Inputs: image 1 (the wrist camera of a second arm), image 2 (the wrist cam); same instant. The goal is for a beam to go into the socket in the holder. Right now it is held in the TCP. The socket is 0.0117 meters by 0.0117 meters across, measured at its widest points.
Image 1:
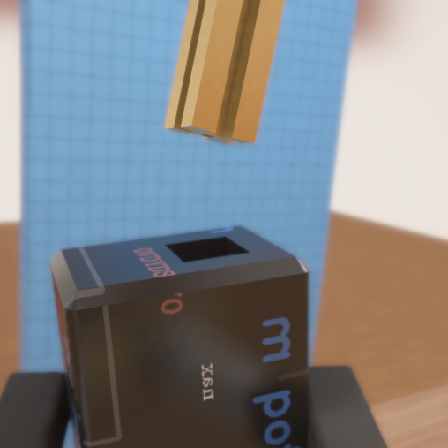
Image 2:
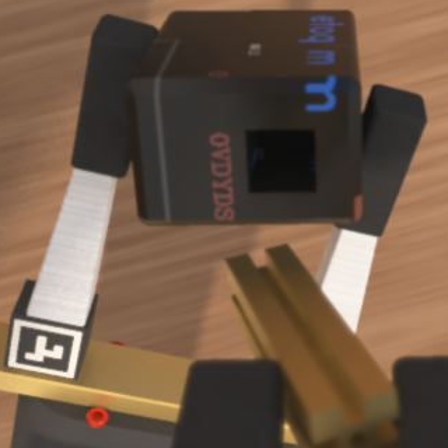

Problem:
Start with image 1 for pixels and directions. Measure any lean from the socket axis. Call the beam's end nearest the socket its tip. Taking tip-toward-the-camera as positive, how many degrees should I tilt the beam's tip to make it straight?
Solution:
-13 degrees

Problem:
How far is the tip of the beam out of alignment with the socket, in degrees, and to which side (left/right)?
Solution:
14 degrees, left

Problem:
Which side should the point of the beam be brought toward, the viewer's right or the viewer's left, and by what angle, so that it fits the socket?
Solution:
The viewer's right, 14°

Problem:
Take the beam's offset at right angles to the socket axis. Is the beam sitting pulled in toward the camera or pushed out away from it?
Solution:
Pulled in toward the camera, 11.4 mm.

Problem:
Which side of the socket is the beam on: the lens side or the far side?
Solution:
the lens side

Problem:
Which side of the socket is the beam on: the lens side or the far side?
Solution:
the lens side

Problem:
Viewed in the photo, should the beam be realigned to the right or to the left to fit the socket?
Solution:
Left
